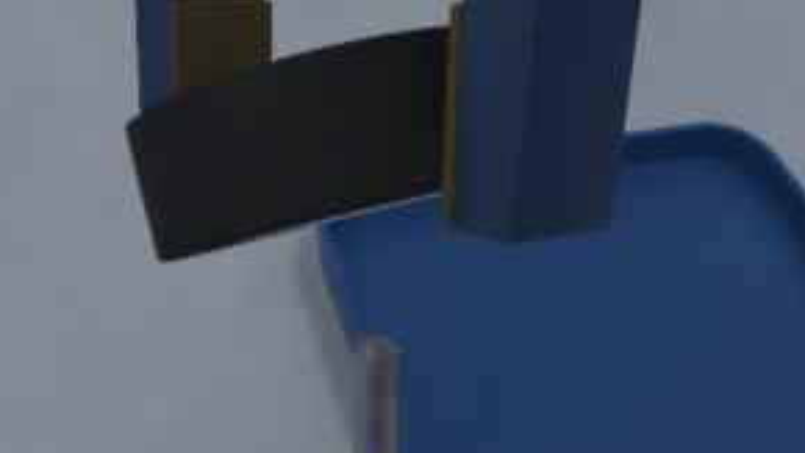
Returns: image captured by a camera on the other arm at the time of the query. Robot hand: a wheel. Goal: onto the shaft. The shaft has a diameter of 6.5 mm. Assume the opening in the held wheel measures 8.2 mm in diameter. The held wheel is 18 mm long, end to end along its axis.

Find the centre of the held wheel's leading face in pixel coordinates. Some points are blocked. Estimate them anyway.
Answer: (358, 213)
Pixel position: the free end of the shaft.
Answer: (375, 339)
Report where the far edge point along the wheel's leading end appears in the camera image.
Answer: (369, 213)
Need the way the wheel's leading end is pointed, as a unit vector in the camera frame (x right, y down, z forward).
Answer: [0.23, 0.94, 0.24]
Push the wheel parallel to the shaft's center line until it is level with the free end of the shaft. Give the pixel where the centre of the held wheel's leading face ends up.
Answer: (358, 346)
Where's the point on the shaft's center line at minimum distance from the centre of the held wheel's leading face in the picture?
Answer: (376, 208)
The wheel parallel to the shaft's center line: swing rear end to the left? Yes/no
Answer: no
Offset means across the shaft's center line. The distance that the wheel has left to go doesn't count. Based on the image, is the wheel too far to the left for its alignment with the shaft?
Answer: Yes
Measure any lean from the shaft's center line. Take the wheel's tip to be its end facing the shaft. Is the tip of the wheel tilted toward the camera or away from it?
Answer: toward
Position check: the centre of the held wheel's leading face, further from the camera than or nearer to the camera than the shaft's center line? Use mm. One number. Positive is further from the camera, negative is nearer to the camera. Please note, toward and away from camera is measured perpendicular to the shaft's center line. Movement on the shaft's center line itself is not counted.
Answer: -2.8
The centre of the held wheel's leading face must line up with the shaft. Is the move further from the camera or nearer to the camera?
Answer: further
